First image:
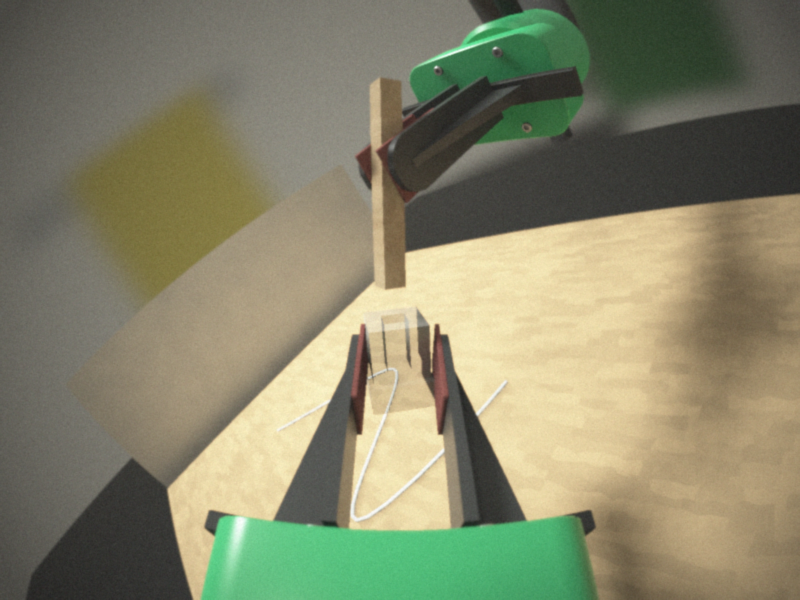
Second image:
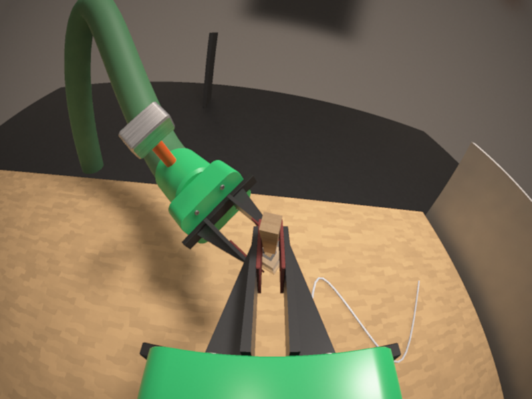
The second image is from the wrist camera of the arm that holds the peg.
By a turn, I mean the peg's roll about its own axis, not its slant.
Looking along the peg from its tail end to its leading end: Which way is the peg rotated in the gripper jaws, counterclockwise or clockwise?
Clockwise
